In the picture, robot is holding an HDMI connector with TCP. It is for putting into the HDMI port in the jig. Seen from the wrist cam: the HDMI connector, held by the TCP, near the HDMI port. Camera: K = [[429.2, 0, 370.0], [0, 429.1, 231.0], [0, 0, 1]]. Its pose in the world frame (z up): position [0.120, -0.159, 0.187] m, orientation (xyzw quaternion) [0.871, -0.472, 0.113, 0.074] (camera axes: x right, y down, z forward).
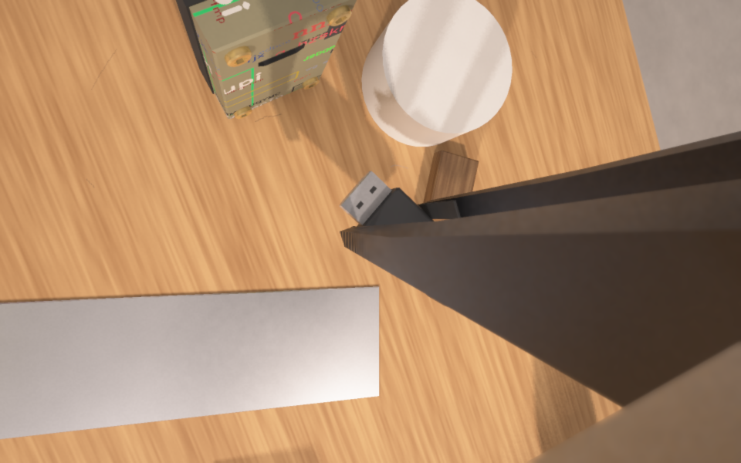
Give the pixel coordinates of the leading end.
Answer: (354, 188)

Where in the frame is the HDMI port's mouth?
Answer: (281, 56)

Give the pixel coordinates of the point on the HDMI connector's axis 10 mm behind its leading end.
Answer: (378, 210)

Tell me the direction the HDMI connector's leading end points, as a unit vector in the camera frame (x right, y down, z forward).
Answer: [-0.72, -0.66, -0.21]

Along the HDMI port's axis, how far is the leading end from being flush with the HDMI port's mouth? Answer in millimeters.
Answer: 42.3 mm

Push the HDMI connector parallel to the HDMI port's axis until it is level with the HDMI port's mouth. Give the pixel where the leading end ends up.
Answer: (287, 55)

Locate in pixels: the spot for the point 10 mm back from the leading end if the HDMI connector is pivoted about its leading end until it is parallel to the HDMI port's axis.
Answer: (368, 217)

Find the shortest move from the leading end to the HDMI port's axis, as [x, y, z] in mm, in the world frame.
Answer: [-1.8, 1.0, 1.5]

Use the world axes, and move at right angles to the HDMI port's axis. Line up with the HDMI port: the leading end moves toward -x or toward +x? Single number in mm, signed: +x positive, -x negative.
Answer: -1.8

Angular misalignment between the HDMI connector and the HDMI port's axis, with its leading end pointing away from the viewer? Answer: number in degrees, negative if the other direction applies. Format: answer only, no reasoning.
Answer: -5

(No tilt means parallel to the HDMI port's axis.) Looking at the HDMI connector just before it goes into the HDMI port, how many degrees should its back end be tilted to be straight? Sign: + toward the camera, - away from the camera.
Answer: +5°

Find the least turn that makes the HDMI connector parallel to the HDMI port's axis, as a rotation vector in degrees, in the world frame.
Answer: [0, 0, -21]

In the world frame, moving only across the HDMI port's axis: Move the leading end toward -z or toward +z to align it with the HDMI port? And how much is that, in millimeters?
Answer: 1.5 mm +z

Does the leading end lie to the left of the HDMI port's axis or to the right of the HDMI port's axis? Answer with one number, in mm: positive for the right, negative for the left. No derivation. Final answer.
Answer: 1.6

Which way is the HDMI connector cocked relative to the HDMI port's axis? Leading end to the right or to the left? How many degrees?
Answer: 20° left

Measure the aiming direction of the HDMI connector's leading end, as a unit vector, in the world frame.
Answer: [0.14, 0.99, 0.00]
